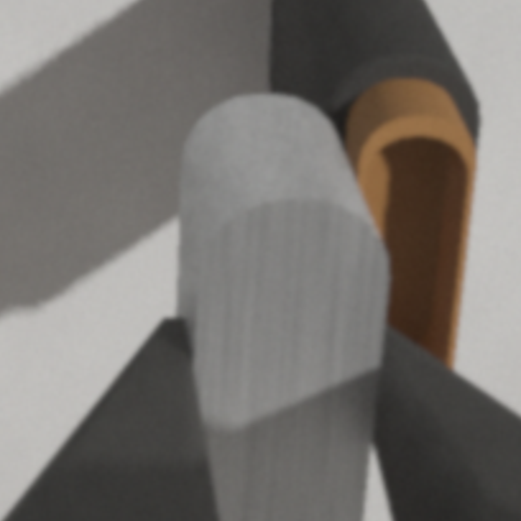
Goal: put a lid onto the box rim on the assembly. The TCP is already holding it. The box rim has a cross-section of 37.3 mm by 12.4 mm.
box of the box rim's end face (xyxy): [342, 117, 477, 416]
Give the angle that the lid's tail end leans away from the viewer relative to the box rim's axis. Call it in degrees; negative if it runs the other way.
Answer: 1
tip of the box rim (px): (407,273)
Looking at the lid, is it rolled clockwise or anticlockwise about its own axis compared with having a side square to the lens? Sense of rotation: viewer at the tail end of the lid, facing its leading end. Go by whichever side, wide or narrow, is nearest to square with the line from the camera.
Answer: clockwise
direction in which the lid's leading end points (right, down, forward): [0.02, -0.38, 0.93]
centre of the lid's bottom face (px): (254,271)
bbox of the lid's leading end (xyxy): [173, 94, 339, 431]
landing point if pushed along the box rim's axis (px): (253,265)
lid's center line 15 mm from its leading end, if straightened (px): (261,340)
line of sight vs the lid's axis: 29°
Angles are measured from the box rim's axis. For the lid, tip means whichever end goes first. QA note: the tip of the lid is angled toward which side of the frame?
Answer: Left
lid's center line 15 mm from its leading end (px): (270,341)
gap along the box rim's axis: 1 mm
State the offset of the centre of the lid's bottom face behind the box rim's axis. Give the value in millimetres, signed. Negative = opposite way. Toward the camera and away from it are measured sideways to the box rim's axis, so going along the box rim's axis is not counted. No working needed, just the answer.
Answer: -4
